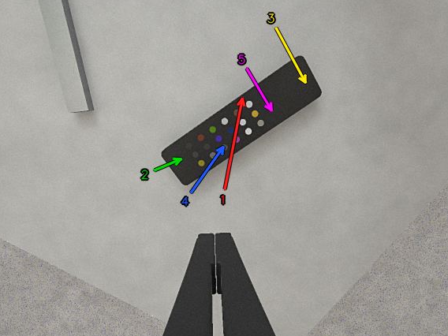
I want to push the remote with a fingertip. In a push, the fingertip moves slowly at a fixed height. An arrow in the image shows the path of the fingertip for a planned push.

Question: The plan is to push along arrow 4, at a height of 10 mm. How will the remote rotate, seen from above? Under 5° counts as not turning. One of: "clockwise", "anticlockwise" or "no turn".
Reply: clockwise
